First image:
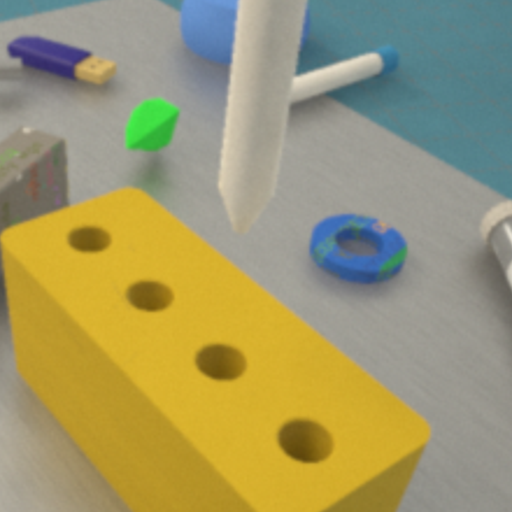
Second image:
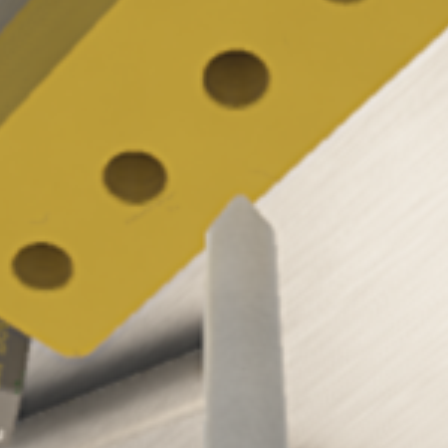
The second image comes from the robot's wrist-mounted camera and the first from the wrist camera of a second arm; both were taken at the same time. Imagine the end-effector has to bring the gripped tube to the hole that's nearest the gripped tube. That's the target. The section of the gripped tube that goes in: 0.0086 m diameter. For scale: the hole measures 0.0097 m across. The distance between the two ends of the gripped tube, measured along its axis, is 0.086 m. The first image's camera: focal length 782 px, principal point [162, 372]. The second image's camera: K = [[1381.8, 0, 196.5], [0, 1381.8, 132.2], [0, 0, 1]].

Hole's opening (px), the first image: [221, 360]
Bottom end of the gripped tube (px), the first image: [241, 229]
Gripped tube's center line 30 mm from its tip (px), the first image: [266, 42]
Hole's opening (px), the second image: [236, 79]
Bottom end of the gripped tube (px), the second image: [240, 202]
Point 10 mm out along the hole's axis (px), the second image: [236, 117]
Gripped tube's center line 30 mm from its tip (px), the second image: [244, 368]
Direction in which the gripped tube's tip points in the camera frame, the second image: [0.01, -0.55, 0.83]
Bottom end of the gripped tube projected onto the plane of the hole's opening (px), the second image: [237, 78]
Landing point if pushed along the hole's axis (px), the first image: [222, 361]

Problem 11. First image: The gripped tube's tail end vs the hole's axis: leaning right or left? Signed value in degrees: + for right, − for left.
0.0

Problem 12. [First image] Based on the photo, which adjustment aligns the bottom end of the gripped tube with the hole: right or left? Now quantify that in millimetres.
Left, 0.2 mm
